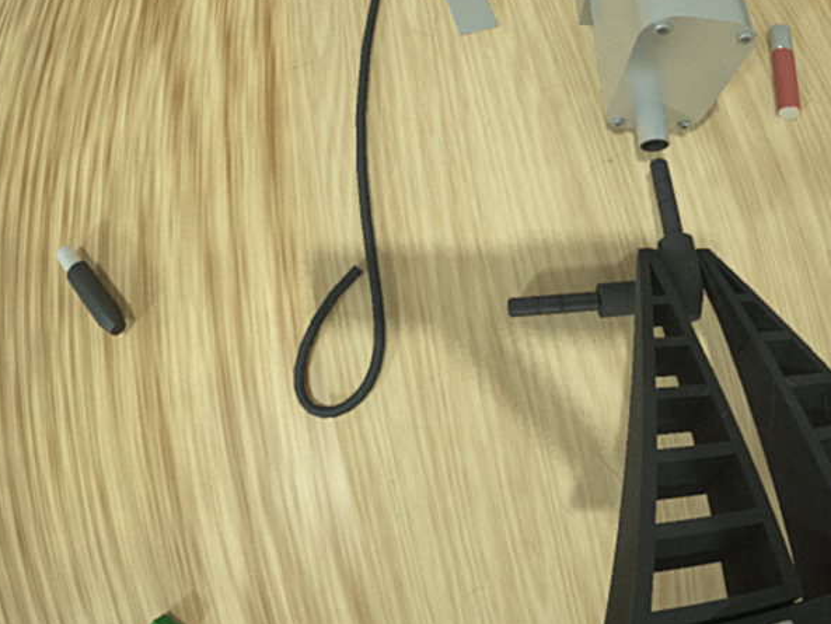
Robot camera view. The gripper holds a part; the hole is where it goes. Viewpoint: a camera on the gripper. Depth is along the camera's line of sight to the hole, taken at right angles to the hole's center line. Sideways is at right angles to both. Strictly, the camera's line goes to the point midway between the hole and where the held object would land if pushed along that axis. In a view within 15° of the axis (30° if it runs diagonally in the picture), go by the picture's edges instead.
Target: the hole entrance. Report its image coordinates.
(654, 145)
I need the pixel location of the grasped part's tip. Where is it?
(657, 161)
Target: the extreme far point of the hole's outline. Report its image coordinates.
(655, 149)
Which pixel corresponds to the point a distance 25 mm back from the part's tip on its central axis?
(672, 227)
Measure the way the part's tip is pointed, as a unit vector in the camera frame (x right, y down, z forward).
[0.00, -0.89, 0.46]
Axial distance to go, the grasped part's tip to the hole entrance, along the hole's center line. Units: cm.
0.48 cm
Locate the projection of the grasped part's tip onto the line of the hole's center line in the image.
(656, 158)
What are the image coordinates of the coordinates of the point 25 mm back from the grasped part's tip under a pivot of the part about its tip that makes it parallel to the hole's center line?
(665, 234)
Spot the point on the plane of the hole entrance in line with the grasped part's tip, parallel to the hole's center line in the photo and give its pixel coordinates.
(656, 148)
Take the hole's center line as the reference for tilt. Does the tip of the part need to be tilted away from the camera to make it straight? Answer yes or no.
no
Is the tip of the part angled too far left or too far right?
Too far left
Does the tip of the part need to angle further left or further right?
Further right
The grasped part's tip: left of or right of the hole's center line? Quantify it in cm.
0.04 cm right
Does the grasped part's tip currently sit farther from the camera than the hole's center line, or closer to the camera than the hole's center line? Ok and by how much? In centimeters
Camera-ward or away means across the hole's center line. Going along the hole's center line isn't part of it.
0.27 cm farther
